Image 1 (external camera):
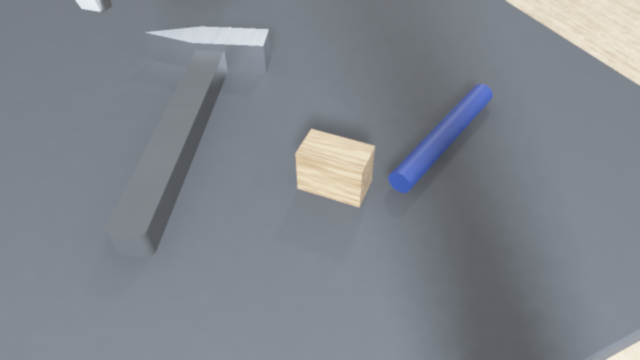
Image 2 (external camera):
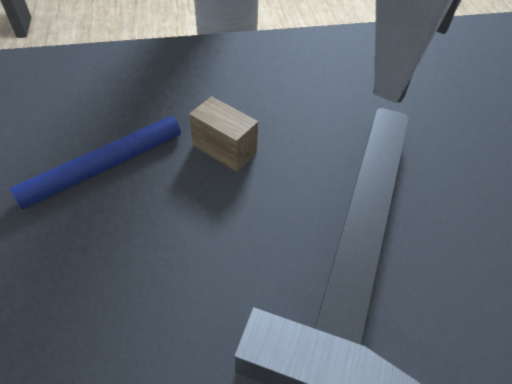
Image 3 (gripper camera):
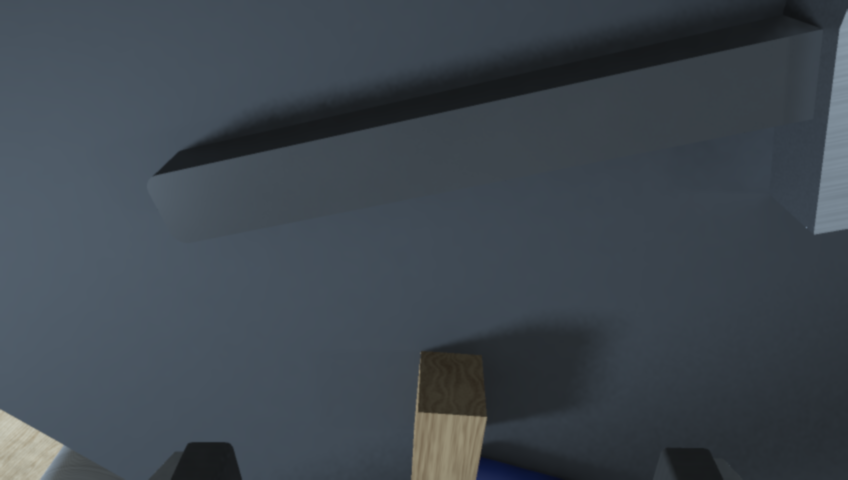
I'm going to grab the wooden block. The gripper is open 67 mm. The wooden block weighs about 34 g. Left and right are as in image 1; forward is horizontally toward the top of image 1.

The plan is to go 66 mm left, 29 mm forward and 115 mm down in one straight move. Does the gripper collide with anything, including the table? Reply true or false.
false
